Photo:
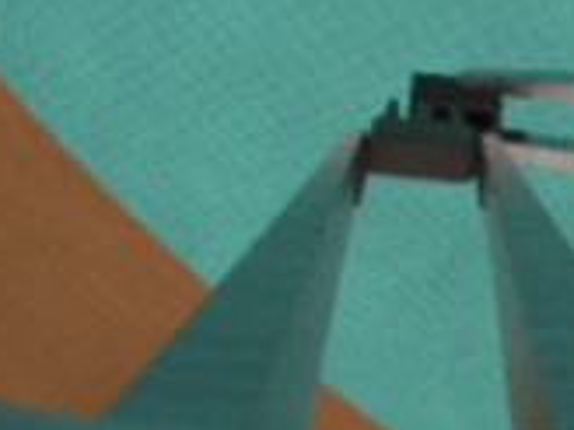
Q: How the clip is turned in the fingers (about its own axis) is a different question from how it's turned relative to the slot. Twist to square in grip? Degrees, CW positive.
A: -5°
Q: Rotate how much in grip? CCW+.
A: +5°
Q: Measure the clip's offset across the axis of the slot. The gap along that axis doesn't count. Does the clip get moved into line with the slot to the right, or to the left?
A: right
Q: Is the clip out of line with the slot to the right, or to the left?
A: left
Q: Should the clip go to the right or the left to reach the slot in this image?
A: The right
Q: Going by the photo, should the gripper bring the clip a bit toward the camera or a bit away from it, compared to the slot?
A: A bit away from the camera, 3.6 mm.
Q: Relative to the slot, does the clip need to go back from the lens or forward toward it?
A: Back from the lens, 3.6 mm.
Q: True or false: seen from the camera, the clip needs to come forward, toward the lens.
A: False
